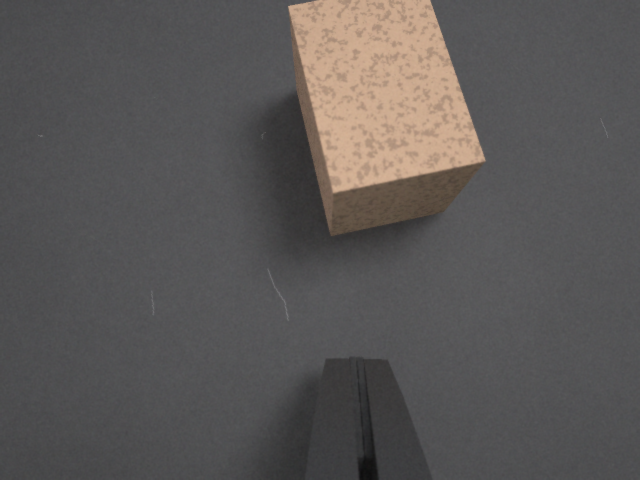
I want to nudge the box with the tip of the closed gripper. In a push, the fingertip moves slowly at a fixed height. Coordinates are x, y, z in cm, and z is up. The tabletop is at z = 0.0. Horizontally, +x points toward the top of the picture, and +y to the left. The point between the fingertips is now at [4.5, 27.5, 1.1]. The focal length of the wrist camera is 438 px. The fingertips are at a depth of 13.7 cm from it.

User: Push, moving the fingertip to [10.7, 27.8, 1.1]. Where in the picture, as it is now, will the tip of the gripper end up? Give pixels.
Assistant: [343, 185]

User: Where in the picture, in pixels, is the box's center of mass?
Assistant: [373, 118]

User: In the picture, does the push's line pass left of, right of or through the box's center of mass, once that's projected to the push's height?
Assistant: Left of it

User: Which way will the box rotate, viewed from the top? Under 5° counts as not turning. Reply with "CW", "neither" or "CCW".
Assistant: CW

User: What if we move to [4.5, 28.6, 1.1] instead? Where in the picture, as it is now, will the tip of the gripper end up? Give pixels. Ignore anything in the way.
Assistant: [322, 371]
